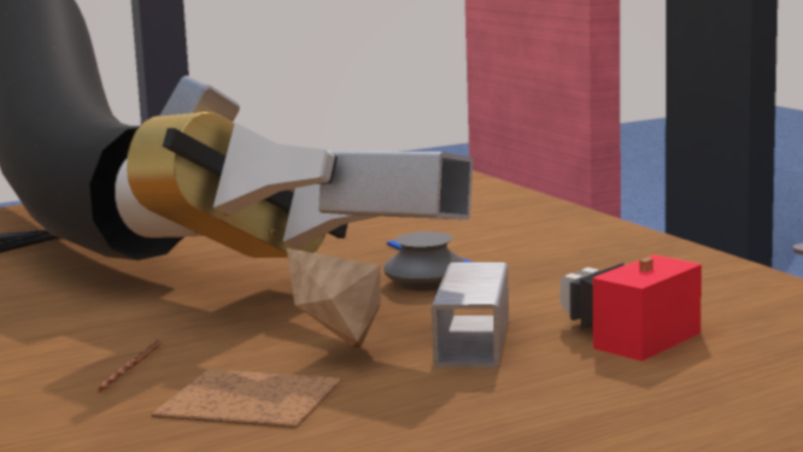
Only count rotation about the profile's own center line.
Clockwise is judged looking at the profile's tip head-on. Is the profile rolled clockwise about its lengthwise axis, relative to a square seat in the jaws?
no

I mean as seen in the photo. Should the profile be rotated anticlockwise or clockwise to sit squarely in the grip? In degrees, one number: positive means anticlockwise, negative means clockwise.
-17

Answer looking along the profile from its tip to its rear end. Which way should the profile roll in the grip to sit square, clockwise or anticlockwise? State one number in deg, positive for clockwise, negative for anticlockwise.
17

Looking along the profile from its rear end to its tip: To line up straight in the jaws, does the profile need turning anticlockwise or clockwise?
anticlockwise
